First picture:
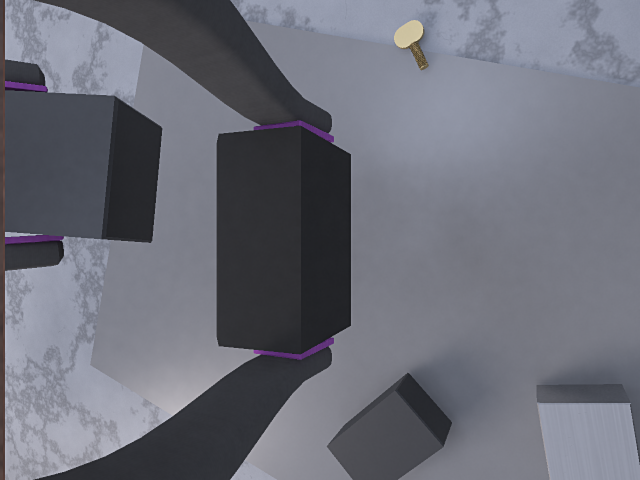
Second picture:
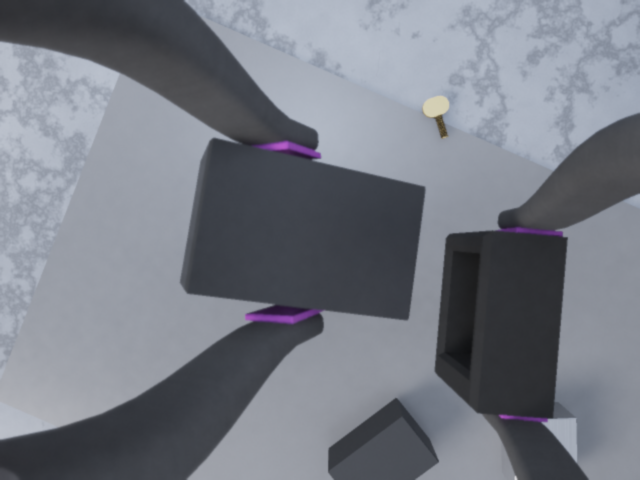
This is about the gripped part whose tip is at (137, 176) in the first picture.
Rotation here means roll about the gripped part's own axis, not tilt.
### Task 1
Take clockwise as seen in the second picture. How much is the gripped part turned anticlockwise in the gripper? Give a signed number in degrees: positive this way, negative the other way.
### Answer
+2

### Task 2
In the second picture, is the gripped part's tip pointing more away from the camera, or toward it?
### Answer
away
